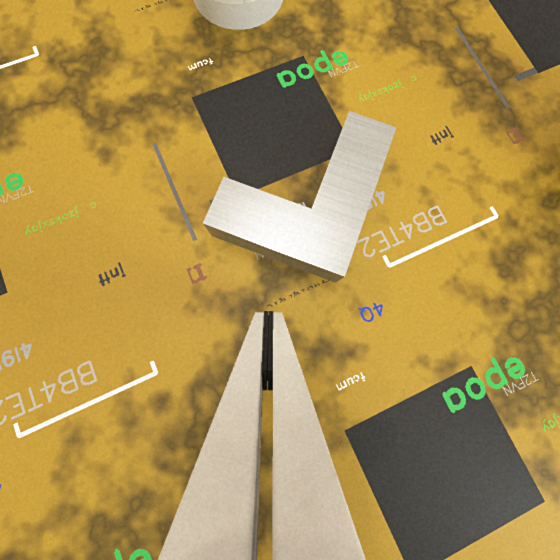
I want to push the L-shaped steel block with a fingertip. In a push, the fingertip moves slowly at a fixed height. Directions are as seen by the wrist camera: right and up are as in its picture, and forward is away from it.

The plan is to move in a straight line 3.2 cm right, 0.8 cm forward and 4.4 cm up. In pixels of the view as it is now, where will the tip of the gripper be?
(327, 238)

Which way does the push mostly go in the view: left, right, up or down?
up

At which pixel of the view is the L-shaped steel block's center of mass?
(313, 207)

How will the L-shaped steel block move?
It slides, and turns counterclockwise by about 20° (seen from above).
